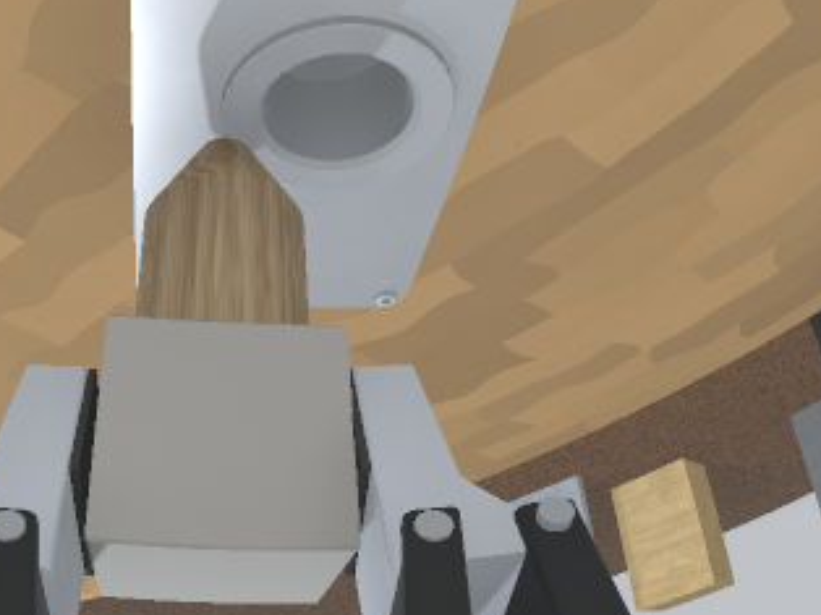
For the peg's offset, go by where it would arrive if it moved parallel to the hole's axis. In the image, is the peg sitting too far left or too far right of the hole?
Left
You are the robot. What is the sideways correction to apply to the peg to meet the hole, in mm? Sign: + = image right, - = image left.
+22.4 mm
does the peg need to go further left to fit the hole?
no
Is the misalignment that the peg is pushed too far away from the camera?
Yes
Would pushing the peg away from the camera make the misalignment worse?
Yes
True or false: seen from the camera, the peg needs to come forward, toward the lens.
True
